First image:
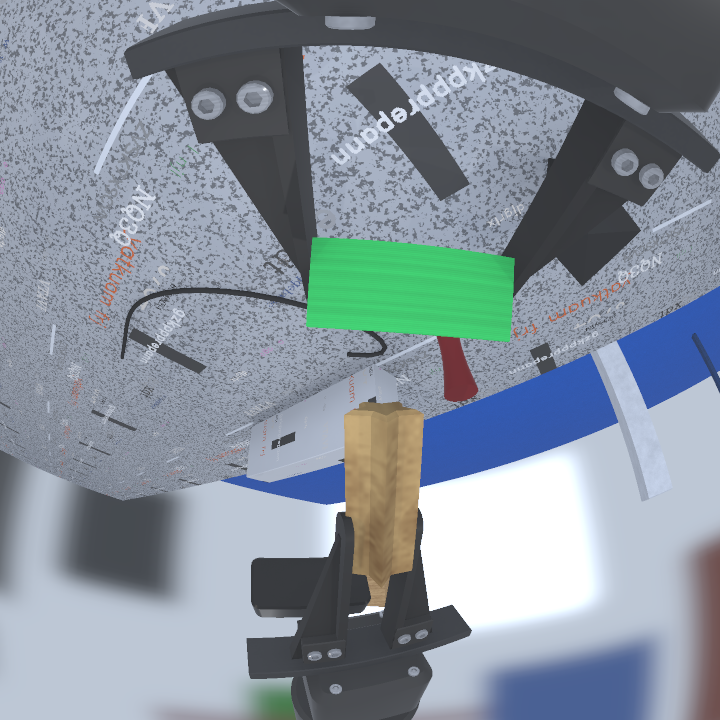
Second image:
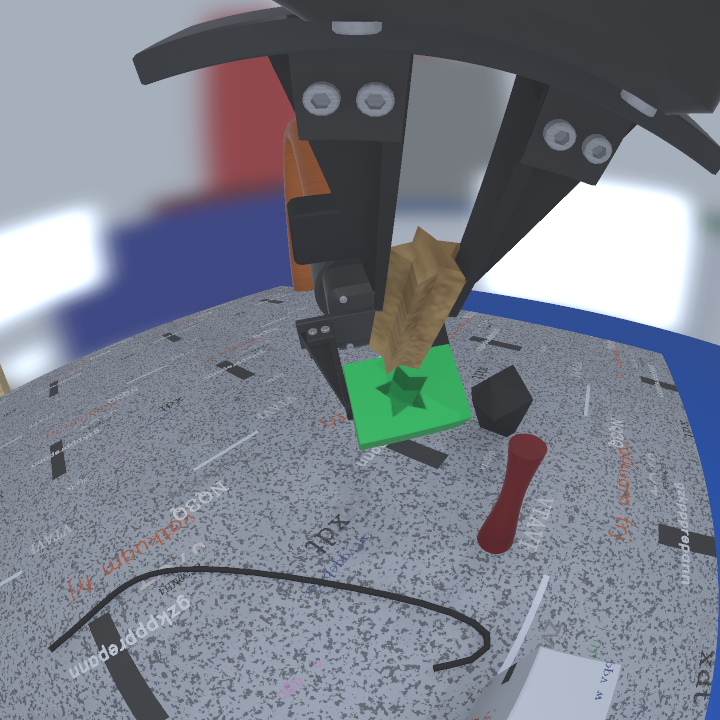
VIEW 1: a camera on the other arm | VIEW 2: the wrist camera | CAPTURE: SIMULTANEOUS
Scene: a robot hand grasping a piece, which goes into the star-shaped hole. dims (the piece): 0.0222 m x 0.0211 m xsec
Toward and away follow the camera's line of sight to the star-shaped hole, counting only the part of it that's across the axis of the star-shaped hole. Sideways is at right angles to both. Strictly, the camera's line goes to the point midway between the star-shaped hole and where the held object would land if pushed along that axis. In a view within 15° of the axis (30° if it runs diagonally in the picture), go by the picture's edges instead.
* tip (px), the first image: (383, 407)
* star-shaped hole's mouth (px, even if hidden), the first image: (397, 331)
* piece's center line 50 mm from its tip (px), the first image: (379, 548)
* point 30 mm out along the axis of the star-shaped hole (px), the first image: (390, 423)
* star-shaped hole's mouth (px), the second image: (404, 390)
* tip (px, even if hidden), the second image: (396, 352)
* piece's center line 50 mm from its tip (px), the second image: (424, 274)
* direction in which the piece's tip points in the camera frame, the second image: [-0.07, 0.42, 0.90]
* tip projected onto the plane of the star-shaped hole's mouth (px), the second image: (391, 370)
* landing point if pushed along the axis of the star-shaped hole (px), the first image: (389, 331)

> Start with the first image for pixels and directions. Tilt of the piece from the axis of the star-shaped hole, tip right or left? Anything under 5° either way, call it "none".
none

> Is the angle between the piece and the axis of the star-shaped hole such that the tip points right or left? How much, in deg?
left, 3.9°

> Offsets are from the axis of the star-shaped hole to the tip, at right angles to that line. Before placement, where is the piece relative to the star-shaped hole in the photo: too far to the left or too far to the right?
It's too far to the left.

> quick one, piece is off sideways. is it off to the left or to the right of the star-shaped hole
to the left

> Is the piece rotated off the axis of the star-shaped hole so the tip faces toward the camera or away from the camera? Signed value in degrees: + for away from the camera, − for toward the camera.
1.3

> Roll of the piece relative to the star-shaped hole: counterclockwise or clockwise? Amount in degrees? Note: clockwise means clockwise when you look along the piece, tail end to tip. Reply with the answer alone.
clockwise, 0.7°

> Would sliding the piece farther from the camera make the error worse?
No
